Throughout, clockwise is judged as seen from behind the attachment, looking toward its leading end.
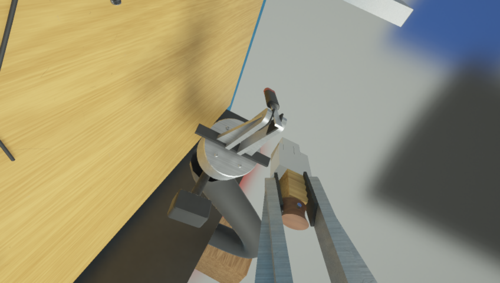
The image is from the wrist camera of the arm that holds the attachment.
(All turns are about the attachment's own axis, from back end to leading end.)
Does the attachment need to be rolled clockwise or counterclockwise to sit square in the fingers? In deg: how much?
counterclockwise, 27 degrees
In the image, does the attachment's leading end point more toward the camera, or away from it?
away
